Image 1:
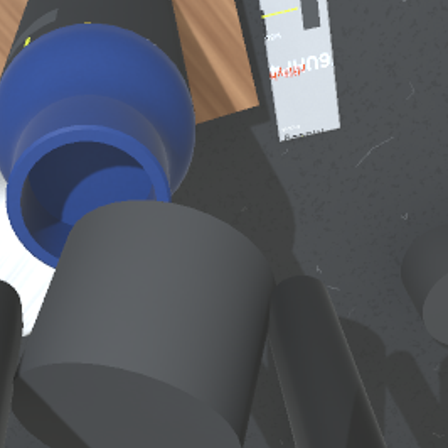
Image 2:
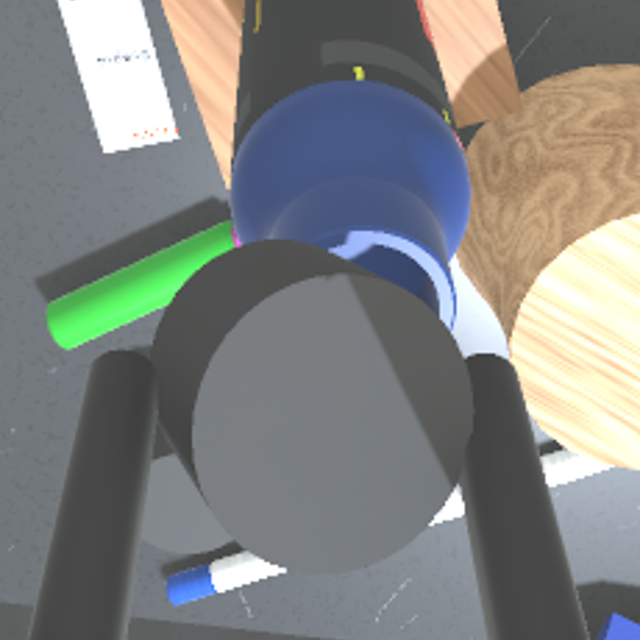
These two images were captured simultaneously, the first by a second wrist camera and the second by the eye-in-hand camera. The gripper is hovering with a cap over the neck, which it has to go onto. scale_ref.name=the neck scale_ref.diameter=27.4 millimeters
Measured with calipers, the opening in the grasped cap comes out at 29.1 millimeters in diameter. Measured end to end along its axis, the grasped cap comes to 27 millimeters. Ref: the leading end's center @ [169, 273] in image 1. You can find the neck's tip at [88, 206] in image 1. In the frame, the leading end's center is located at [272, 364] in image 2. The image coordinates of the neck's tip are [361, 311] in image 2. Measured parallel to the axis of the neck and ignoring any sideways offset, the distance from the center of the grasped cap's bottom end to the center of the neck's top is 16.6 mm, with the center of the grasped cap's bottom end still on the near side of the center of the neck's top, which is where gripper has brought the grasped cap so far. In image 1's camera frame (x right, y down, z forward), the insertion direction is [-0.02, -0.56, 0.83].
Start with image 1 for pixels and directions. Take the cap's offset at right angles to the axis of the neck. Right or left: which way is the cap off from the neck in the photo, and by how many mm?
Right, 12.6 mm
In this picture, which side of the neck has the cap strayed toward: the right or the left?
It has strayed toward the right.
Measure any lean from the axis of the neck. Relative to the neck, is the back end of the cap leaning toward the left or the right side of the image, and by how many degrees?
Toward the left side, 16 degrees
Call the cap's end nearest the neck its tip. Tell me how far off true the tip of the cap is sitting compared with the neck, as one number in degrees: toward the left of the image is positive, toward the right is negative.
-16°
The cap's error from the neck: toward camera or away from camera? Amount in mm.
Away from camera, 3.3 mm.
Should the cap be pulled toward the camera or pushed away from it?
pulled
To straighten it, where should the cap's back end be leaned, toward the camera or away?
It should be leaned toward the camera.
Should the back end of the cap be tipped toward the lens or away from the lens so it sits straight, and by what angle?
Toward the lens, 23°
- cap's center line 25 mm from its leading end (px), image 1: [126, 416]
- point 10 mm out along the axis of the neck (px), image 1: [86, 234]
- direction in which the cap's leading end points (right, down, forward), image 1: [0.25, -0.81, 0.53]
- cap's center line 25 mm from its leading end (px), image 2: [331, 418]
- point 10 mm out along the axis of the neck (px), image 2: [365, 354]
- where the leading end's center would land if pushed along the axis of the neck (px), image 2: [273, 291]
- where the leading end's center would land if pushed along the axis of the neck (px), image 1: [164, 223]
